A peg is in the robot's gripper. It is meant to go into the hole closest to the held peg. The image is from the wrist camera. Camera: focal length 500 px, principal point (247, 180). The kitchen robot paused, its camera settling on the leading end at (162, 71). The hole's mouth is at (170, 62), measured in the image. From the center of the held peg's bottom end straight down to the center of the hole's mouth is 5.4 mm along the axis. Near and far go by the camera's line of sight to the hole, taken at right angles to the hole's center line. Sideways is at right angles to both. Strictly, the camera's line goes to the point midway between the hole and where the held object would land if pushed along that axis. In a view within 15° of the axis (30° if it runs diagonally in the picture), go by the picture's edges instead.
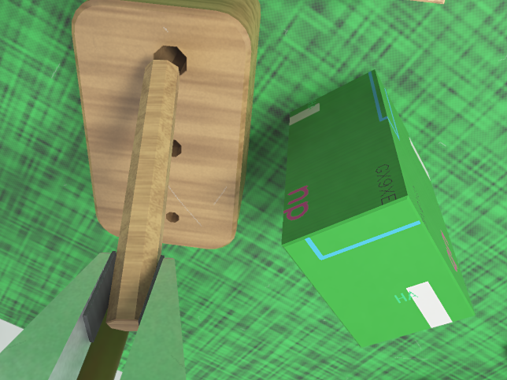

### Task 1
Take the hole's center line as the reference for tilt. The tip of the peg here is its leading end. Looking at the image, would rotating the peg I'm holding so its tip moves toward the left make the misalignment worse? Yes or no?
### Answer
Yes
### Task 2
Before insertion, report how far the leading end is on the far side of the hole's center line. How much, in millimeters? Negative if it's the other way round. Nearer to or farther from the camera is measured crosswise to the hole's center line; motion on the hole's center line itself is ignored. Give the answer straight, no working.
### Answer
1
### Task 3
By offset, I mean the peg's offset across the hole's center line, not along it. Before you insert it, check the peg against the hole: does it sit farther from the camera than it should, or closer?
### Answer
Farther
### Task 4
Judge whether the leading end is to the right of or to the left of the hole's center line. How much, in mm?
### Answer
1 mm left
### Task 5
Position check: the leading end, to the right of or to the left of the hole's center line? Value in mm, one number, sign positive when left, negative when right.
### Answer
1
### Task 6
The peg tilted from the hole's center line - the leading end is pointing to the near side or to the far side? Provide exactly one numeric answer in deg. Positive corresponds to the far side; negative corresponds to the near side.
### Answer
-18.0
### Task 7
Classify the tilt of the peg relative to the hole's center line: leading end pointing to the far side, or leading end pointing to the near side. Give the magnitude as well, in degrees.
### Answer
18.0° to the near side
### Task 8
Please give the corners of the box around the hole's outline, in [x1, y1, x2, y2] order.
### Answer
[153, 45, 186, 78]
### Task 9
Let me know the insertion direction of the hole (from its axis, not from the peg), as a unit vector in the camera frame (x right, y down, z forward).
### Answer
[0.10, -0.58, 0.81]
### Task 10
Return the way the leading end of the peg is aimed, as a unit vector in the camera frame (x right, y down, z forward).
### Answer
[0.01, -0.86, 0.51]
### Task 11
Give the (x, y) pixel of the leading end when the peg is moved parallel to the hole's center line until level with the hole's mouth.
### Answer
(167, 63)
